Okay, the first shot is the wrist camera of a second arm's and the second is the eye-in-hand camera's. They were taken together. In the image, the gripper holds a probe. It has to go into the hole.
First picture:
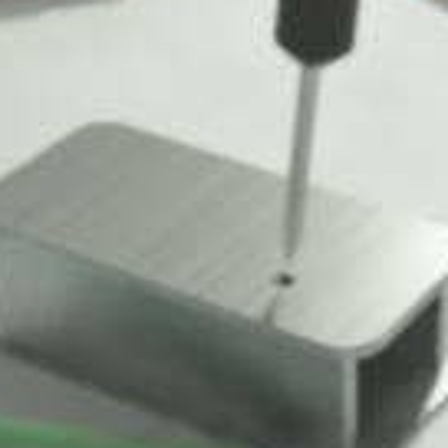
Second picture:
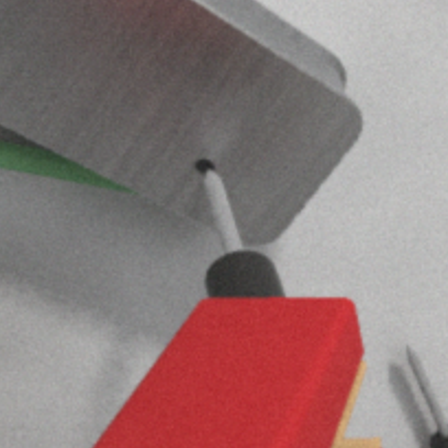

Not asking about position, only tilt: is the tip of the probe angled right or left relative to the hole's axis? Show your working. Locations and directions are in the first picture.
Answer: Tip at [288, 264]
30 mm back along its center line: [312, 56]
If it were straight, that would be at [284, 49]
The difference has a component of 27.6 px right
At about 8.43 px/mm, that's 27.6 / 8.43 = 3.3 mm
Its back end leans asin(3.3 / 30) = 6° that way, so its tip points left
Answer: left

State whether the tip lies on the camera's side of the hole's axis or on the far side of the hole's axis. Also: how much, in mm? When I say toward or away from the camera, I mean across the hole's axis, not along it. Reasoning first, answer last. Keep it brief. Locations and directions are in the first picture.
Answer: The first picture: tip at [288, 264], hole at [283, 280]
The second picture: tip at [209, 170], hole at [204, 167]
Let g be the gap along the axis, d the offset away from the first picture's camera, and s the offset to the right in the first picture
s ≈ 0.7 mm
In the first picture it looks 2.0 mm out along the axis: 0.84 g + 0.55 d = 2.0
In the second picture it looks 0.4 mm out along the axis: 0.44 g - 0.9 d = 0.4
Solving: g = 2.0 mm, d = 0.5 mm
Answer: far side, 0.5 mm

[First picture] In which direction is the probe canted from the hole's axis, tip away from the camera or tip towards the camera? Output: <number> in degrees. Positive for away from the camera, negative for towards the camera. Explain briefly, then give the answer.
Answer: If it were straight, the probe would be seen about 57° from end-on
It's seen about 55° from end-on
Its back end leans 57 - 55 = 2° towards the camera, so its tip points away from the camera
Answer: 2
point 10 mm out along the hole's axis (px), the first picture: [281, 214]
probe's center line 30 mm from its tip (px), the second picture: [239, 271]
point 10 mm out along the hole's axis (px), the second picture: [205, 195]
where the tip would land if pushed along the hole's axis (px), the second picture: [208, 164]
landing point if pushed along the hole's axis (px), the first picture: [288, 277]
